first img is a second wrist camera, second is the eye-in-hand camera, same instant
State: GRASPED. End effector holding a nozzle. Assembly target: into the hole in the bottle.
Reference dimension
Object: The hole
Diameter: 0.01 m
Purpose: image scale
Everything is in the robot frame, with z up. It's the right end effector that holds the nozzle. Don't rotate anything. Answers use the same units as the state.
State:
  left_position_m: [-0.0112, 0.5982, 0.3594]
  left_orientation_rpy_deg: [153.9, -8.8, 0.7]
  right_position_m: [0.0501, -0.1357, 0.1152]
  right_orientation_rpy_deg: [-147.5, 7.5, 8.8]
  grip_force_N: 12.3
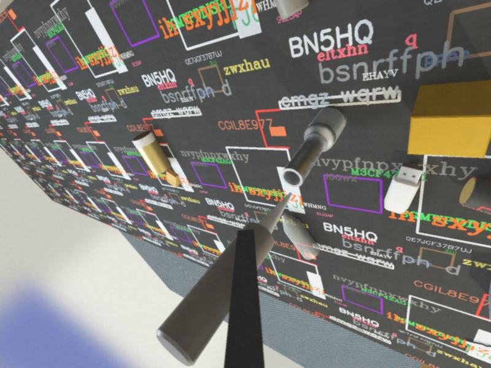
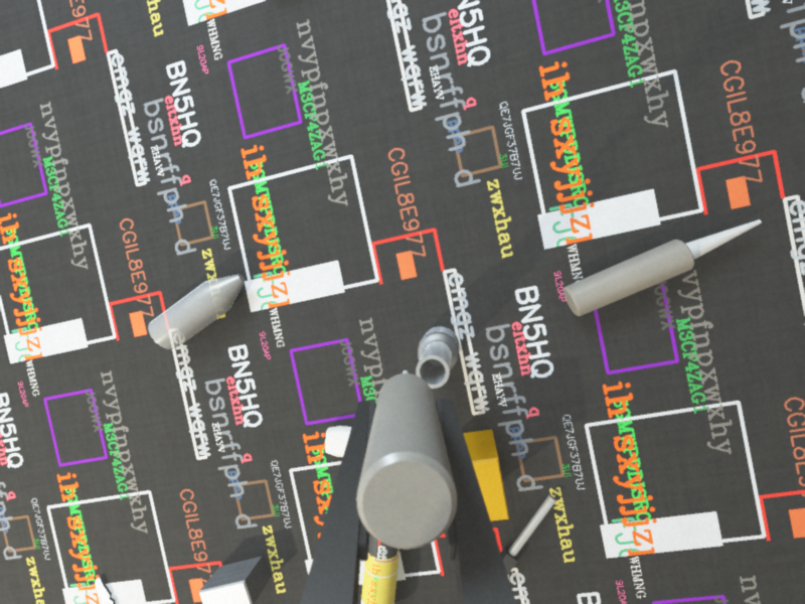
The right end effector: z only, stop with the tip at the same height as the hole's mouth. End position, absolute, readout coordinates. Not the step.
[0.0501, -0.1357, 0.1135]
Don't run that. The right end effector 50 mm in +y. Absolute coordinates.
[0.0501, -0.0857, 0.1152]
